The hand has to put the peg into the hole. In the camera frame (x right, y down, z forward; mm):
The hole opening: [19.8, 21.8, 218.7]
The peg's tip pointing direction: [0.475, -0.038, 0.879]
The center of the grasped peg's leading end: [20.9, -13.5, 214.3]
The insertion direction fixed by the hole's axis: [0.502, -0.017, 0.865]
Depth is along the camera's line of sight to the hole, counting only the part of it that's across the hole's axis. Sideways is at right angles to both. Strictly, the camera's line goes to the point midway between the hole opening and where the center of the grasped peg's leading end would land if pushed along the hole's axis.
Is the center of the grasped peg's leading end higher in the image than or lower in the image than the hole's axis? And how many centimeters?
higher, 3.50 cm

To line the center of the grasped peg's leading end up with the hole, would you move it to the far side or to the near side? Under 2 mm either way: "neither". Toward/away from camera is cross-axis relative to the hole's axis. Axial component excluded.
far side

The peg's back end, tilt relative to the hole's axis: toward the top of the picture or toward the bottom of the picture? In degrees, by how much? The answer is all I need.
down, 1 deg

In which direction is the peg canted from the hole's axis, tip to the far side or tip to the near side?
far side
